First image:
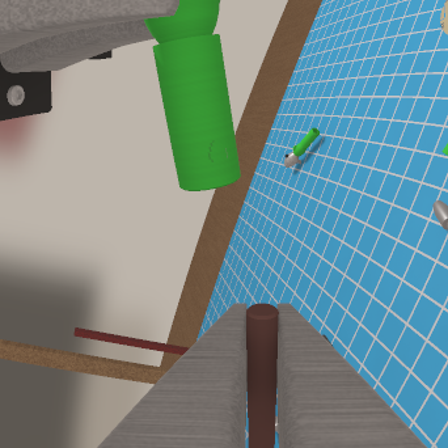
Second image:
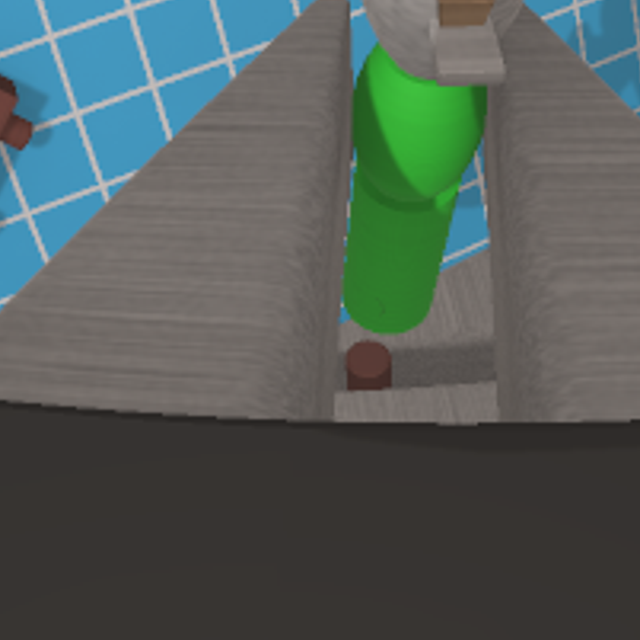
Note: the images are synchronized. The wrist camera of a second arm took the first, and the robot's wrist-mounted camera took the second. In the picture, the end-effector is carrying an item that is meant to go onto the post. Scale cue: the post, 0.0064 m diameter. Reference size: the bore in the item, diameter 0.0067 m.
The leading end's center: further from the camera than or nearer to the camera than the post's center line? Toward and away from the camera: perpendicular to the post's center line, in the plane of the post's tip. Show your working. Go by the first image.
The first image: leading end at [210, 181], post at [262, 309]
The second image: leading end at [386, 296], post at [368, 356]
Let g be the gap along the axis, d the offset away from the first image's camera, and s the offset to the right in the first image
s ≈ -9.0 mm
In the first image it looks 21.8 mm out along the axis: 0.88 g + 0.46 d + 0.03 s = 21.8
In the second image it looks 2.6 mm across the axis (right is positive): -0.99 d - 0.17 s = 2.6
Solving: g = 25.6 mm, d = -1.1 mm
=> Nearer

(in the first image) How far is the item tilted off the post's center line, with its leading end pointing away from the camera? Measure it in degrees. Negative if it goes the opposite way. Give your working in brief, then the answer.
If it were straight, the item would be seen about 79° from end-on
It's seen about 75° from end-on
Its rear end leans 79 - 75 = 4° nearer to the camera, so its leading end points further from the camera
=> 4

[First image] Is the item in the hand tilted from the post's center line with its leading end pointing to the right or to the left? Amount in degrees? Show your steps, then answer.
Leading end at [210, 181]
20 mm back along its center line: [190, 67]
If it were straight, that would be at [207, 65]
The difference has a component of 16.4 px to the left
At about 6.28 px/mm, that's 16.4 / 6.28 = 2.6 mm
Its rear end leans asin(2.6 / 20) = 7° that way, so its leading end points to the right
=> 7 deg right
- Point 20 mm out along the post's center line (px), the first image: [262, 209]
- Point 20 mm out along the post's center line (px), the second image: [363, 268]
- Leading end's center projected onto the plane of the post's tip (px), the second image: [389, 408]
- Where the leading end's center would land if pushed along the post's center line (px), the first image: [215, 313]
